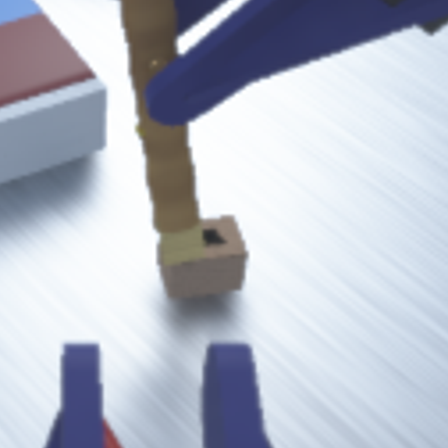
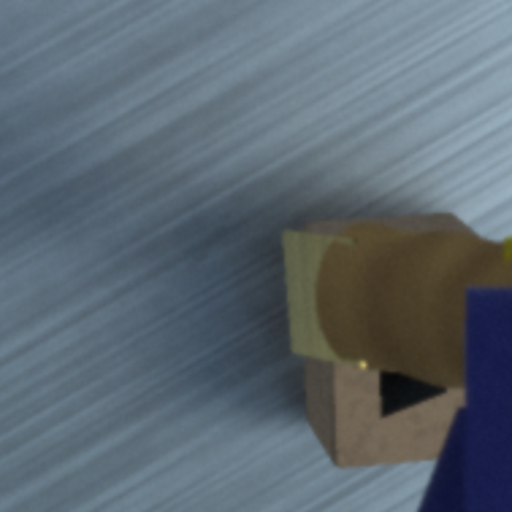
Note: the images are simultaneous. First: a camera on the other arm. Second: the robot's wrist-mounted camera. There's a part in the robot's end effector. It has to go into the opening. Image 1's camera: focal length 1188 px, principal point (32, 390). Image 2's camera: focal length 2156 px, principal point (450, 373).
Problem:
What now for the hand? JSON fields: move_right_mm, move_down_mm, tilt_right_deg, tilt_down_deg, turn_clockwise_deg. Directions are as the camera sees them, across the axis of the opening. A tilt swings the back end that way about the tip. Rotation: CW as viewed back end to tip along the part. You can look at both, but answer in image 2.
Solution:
{"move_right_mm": 8.7, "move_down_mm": 7.3, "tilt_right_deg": -18, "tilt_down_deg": 7, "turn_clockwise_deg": 0}
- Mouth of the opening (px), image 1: (203, 238)
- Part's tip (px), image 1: (181, 256)
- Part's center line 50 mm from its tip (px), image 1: (151, 39)
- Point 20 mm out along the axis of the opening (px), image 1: (211, 171)
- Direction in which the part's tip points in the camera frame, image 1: [0.19, 0.81, 0.55]
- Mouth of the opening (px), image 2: (412, 356)
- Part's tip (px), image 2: (315, 287)
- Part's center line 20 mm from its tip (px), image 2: (448, 309)
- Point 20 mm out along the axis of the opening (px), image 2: (474, 428)
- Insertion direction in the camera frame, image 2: [-0.24, -0.27, 0.93]
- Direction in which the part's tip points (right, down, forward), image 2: [-0.52, -0.11, 0.84]
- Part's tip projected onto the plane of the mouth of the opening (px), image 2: (306, 276)
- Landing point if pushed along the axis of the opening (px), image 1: (180, 268)
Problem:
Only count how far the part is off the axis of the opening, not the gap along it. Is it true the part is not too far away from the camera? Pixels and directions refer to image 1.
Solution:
Yes
